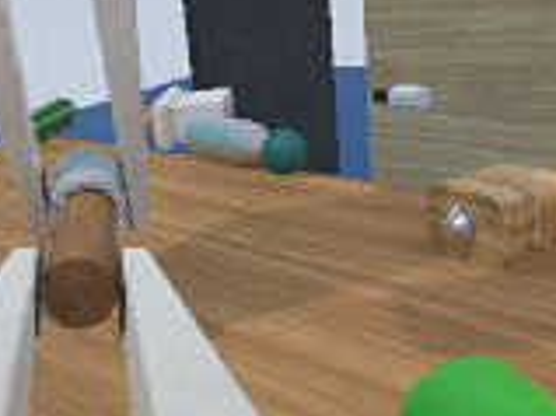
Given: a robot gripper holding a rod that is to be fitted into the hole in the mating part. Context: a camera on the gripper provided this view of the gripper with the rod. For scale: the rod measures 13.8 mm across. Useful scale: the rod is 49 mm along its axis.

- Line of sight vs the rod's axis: 15.8°
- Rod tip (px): [87, 220]

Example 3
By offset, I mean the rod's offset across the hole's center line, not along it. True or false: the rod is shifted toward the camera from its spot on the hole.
True
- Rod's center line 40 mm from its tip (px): [80, 276]
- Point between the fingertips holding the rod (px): [79, 268]
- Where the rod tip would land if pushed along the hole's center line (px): [87, 207]

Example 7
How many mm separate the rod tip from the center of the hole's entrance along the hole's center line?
Unclear at this size: roughly 0 to 14 mm. A closer look would settle it.
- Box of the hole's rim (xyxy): [59, 189, 117, 244]

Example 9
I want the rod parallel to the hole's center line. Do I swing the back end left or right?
Right

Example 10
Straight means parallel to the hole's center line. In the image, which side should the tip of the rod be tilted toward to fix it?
Left
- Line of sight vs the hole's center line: 18.3°

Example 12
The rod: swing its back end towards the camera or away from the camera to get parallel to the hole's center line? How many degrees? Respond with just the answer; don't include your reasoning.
Away, 2.9°

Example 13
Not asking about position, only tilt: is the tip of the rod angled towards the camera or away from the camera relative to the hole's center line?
Away
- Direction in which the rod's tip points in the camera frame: [0.05, -0.30, 0.95]
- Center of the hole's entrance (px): [88, 217]
